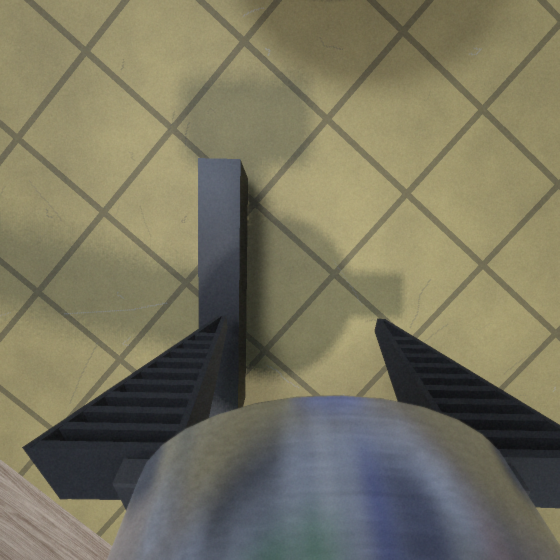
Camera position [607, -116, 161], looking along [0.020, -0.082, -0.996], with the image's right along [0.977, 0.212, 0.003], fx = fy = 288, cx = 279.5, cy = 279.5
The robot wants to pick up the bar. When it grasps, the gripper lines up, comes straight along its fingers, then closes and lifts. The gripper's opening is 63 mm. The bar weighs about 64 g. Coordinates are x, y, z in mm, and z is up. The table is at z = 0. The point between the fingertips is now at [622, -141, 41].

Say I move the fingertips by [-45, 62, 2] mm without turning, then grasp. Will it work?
No.

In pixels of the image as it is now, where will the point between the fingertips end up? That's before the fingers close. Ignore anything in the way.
[224, 149]

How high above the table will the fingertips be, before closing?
43 mm

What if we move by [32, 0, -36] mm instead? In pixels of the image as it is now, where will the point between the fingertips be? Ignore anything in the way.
[352, 319]

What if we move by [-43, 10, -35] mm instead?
[222, 273]

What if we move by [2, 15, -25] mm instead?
[307, 283]

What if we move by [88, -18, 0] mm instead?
[489, 405]

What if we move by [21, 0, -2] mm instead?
[348, 332]

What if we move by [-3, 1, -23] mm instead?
[292, 309]
